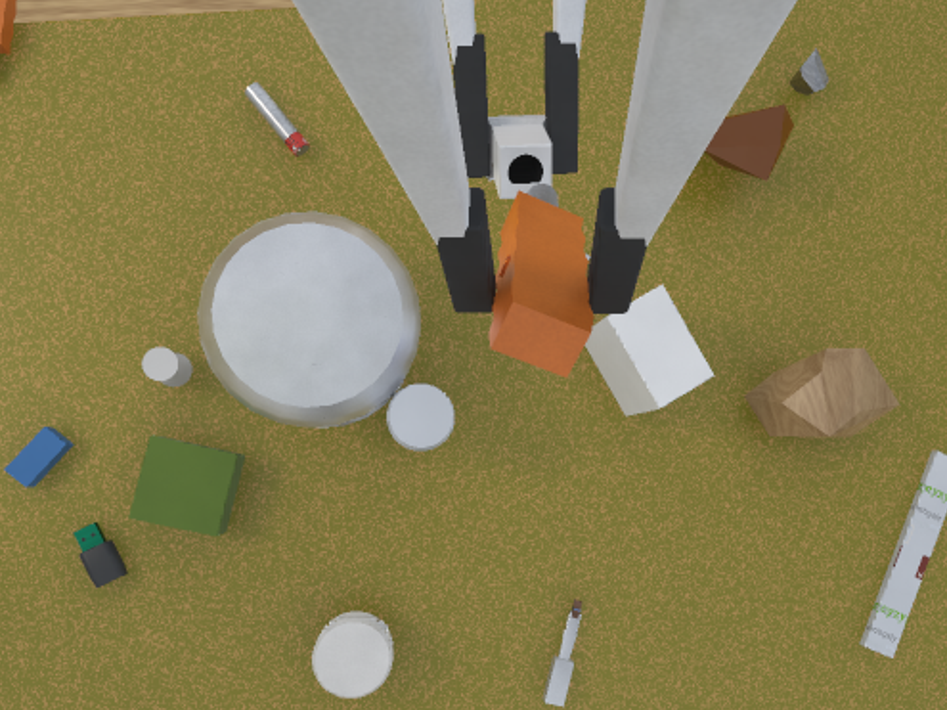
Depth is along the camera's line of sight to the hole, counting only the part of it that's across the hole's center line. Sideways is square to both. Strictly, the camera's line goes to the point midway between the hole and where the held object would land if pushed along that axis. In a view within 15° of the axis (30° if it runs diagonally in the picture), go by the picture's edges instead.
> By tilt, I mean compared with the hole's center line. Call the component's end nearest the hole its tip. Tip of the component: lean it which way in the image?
Left
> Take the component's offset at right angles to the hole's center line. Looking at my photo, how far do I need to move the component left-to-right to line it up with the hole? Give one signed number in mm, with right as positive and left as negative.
-1 mm
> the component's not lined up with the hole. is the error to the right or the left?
to the right
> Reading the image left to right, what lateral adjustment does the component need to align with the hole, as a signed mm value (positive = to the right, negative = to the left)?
-1 mm
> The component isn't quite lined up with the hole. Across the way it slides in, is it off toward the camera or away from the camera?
away
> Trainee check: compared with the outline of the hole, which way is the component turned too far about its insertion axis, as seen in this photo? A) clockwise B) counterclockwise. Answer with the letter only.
A
